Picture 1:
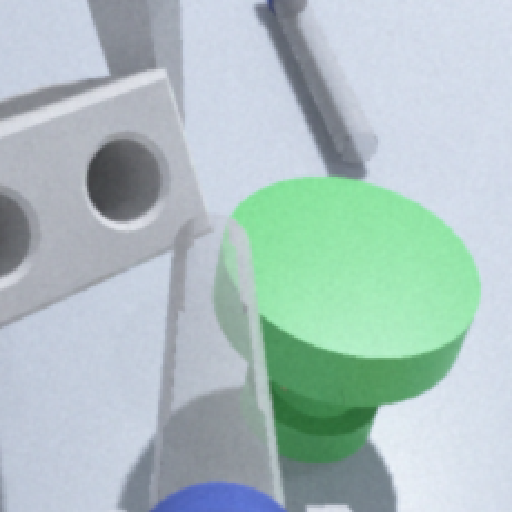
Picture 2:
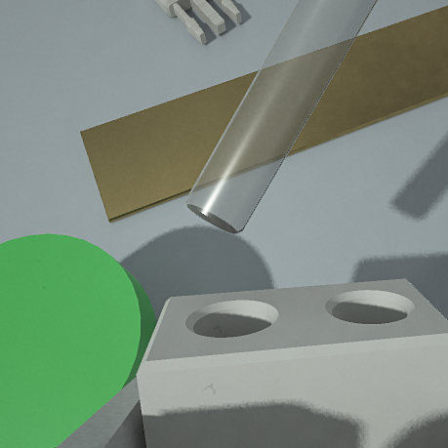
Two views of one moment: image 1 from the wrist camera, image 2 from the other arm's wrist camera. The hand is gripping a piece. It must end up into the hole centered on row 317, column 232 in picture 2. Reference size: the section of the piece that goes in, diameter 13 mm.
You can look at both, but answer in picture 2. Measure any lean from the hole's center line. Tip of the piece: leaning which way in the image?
Left
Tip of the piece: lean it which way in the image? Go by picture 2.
Right
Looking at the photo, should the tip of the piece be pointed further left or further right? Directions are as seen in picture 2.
It should be pointed further right.
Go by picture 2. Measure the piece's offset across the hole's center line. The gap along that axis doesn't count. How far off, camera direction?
12.9 mm too far from the camera.
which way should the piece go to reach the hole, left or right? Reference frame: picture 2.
right
